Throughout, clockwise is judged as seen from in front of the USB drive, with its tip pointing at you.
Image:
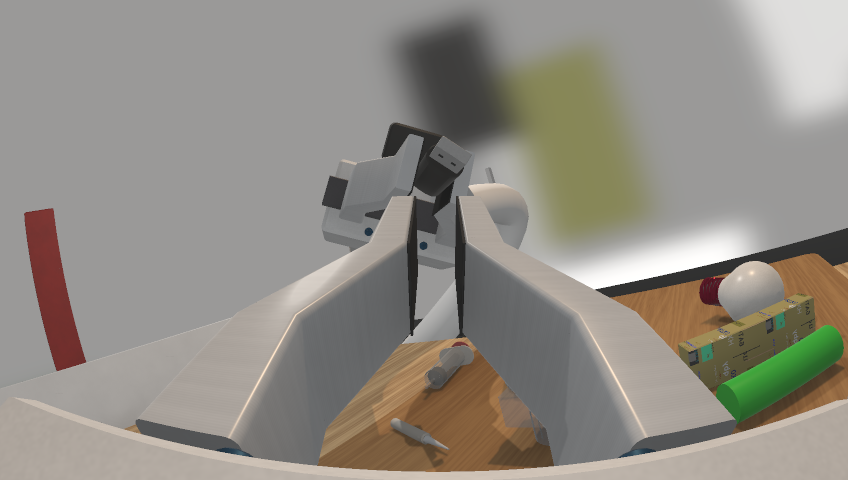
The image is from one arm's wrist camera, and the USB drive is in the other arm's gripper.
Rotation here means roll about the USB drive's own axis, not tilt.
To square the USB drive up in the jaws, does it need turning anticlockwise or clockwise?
Anticlockwise
